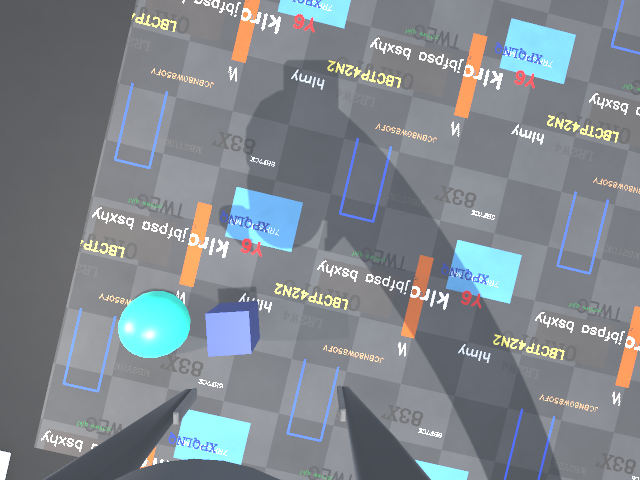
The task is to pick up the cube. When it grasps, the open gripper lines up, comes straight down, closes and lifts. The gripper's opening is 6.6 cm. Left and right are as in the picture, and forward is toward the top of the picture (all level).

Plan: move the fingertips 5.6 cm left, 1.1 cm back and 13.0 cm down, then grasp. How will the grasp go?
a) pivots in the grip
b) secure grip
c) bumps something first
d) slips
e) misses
b

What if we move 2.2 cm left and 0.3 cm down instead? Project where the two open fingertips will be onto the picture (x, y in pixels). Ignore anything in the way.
(153, 390) and (291, 387)

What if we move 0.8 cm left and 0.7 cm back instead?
(181, 406) and (321, 404)

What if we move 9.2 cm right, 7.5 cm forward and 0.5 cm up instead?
(394, 233) and (536, 232)

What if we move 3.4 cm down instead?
(221, 360) and (332, 358)
